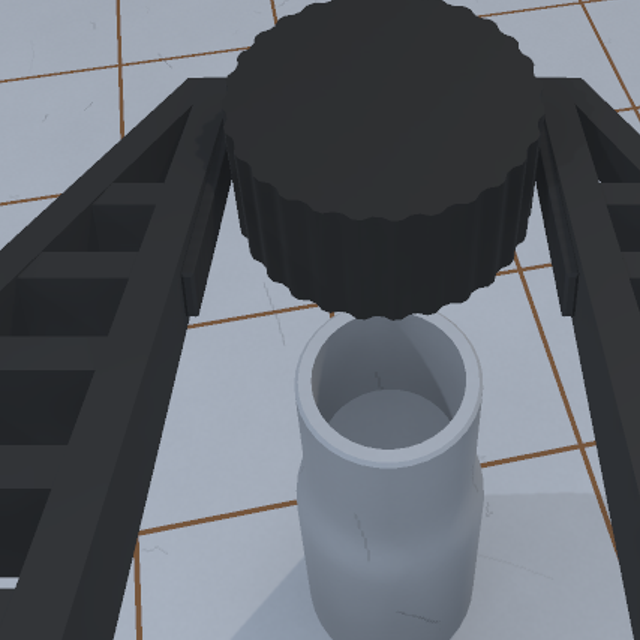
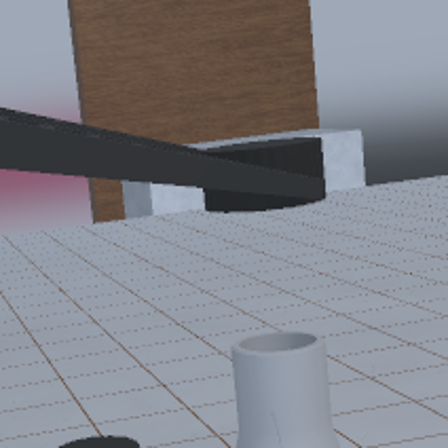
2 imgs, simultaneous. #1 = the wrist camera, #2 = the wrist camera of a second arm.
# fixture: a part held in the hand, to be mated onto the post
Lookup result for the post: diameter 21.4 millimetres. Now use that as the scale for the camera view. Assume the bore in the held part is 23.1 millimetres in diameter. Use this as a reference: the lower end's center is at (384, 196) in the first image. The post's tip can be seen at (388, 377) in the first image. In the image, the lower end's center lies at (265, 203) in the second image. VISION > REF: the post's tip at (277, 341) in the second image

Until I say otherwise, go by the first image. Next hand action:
It's lined up and straight, so guide it straight on.
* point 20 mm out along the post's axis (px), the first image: (387, 272)
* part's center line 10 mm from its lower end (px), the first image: (383, 121)
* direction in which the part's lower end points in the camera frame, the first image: [0.00, 0.70, 0.71]
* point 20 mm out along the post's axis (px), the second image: (270, 256)
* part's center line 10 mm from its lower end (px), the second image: (261, 159)
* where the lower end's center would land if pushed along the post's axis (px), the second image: (277, 341)
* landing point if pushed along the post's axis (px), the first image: (387, 378)
